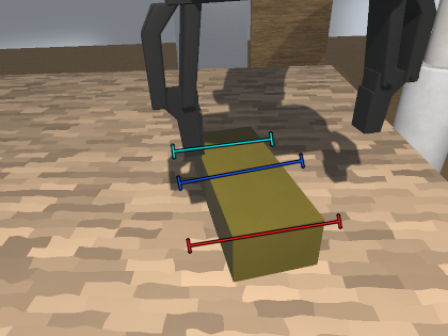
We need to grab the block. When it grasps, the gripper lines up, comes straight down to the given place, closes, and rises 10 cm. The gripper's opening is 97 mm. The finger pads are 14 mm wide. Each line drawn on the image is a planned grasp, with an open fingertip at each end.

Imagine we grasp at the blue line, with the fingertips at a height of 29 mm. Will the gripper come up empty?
No
